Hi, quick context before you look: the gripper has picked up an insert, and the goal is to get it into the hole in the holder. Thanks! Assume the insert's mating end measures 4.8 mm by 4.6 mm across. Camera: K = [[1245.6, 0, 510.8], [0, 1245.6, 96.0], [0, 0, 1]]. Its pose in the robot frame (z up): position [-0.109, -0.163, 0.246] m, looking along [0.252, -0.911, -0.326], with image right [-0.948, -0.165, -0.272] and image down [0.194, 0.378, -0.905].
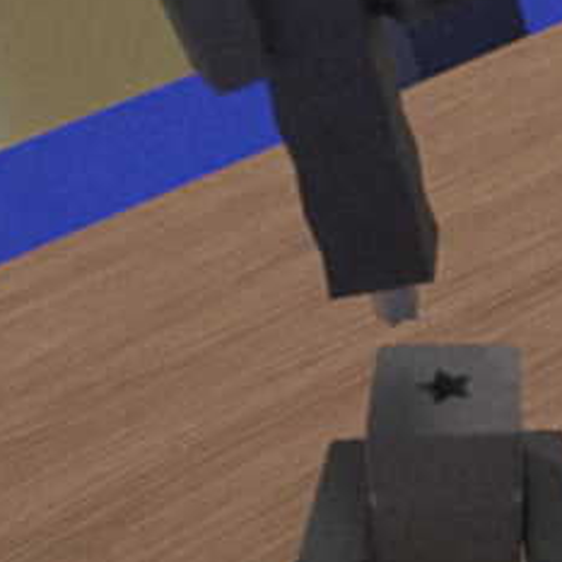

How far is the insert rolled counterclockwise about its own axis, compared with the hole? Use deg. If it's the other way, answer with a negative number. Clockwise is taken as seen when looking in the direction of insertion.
0
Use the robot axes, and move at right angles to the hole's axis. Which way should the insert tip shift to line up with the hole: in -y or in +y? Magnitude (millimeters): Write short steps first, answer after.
Move right ≈ 4.3 mm, along [-0.93, -0.25, -0.26]
Move away from the camera ≈ -6.6 mm, along [0.24, -0.97, 0.08]
y: 4.3 × -0.25 + -6.6 × -0.97 = 5.3 mm
Answer: 5.3 mm +y
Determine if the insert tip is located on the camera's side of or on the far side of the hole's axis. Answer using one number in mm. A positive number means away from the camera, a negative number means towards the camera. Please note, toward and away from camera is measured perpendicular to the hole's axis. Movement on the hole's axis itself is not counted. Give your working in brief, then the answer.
Leading end at (400, 314), hole at (446, 386)
Gap along the axis ≈ 4.3 mm
Pushed straight in, it lands at (402, 349)
Its miss has a component of 38.9 px away from the camera
Scale that way ≈ 5.91 px/mm
Offset = 38.9 / 5.91 = 6.6 mm
Answer: +6.6
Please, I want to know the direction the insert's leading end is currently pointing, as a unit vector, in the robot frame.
[0.09, -0.06, -0.99]
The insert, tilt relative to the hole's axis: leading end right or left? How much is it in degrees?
11° right
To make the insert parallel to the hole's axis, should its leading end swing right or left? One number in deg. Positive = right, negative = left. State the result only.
-11
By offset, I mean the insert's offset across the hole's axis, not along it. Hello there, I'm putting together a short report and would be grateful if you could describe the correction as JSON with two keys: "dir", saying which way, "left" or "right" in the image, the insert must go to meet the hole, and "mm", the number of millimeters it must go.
{"dir": "right", "mm": 4.3}
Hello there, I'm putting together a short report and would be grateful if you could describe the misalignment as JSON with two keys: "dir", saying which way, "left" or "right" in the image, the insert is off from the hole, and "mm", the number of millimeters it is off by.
{"dir": "left", "mm": 4.3}
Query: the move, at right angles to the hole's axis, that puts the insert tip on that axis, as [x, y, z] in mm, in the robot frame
[-5.5, 5.3, -1.7]
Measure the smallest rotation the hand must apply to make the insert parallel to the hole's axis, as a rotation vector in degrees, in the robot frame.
[2, -11, 1]
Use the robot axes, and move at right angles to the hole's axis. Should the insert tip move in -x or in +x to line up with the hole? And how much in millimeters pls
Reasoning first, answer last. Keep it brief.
Move right ≈ 4.3 mm, along [-0.93, -0.25, -0.26]
Move away from the camera ≈ -6.6 mm, along [0.24, -0.97, 0.08]
x: 4.3 × -0.93 + -6.6 × 0.24 = -5.6 mm
Answer: 5.6 mm -x
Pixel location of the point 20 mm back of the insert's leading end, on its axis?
(351, 141)
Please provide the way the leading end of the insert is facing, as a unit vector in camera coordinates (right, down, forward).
[0.20, 0.90, 0.40]
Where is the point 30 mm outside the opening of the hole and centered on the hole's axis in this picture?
(437, 107)
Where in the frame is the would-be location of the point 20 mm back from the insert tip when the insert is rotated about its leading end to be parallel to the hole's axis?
(392, 136)
